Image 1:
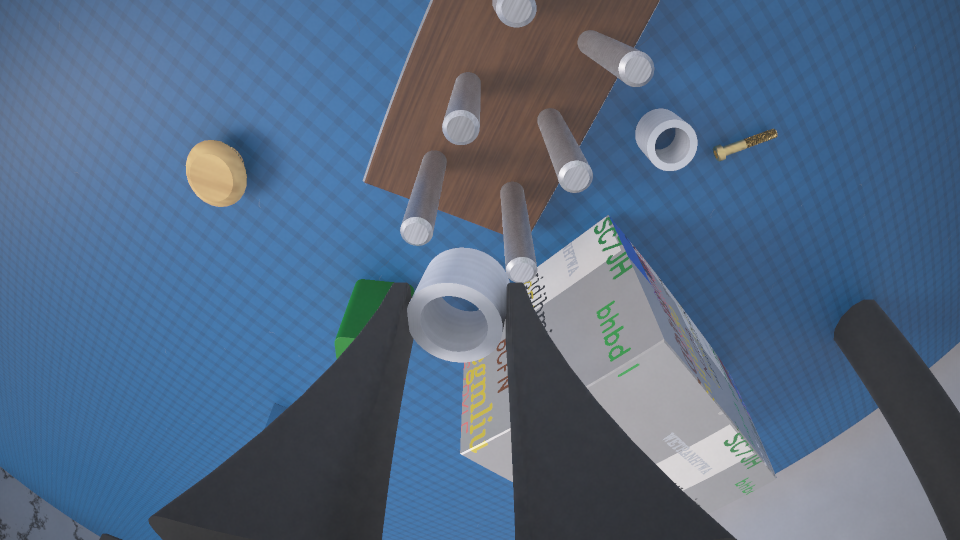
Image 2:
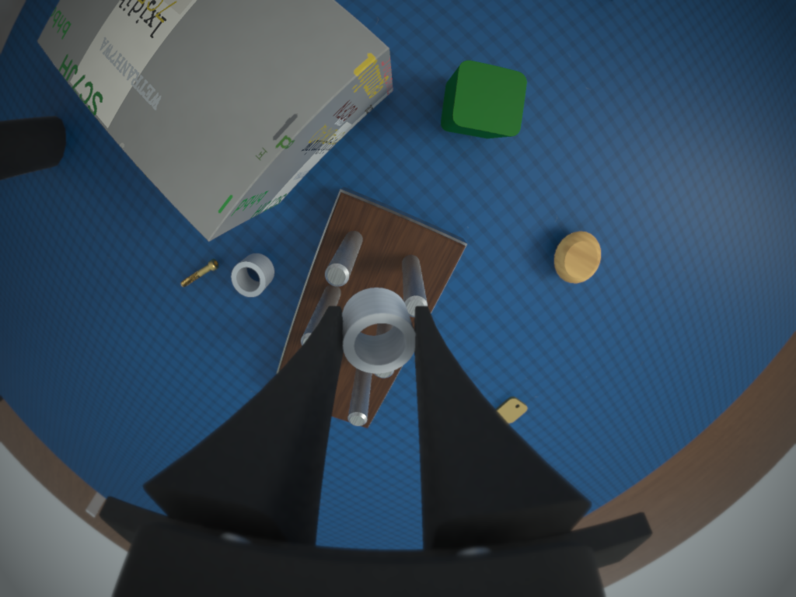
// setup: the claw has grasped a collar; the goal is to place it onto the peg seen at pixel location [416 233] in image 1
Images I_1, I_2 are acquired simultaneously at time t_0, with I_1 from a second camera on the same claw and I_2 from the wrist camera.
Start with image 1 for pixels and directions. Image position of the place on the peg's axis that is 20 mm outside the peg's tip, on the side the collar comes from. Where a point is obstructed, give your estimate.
(406, 271)

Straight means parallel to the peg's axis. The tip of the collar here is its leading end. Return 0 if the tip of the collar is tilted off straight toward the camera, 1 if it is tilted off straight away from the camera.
1

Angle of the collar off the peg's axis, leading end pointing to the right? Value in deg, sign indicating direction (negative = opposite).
9

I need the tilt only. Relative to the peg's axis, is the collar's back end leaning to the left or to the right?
left

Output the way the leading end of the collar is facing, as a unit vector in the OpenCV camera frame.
[0.15, -0.50, 0.85]

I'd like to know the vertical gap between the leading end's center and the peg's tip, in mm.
18.8 mm

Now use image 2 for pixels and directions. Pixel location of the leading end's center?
(374, 316)

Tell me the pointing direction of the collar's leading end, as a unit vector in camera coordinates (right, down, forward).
[-0.15, -0.47, 0.87]

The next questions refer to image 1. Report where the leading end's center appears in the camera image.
(466, 286)

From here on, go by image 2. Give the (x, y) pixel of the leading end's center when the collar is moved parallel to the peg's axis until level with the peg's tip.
(377, 295)

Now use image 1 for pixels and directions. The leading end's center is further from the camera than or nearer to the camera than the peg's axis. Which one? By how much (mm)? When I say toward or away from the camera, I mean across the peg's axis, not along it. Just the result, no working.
further, 2.7 mm

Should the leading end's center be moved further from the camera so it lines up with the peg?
no

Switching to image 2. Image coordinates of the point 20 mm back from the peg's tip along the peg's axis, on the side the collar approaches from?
(418, 331)

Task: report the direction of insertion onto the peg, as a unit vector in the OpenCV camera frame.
[0.00, -0.41, 0.91]

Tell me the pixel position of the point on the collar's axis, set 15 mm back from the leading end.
(379, 340)

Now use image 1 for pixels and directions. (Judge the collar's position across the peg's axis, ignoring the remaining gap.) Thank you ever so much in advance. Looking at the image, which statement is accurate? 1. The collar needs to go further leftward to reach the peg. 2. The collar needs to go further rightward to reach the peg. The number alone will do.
1

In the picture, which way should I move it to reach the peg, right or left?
left

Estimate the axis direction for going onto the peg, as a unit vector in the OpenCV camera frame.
[0.00, -0.57, 0.82]

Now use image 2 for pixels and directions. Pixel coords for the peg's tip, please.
(415, 308)

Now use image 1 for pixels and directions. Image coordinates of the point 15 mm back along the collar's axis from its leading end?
(455, 318)

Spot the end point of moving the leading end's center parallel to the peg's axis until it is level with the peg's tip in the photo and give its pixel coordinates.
(468, 249)

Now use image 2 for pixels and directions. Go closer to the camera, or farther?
Farther.

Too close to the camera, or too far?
Too close.
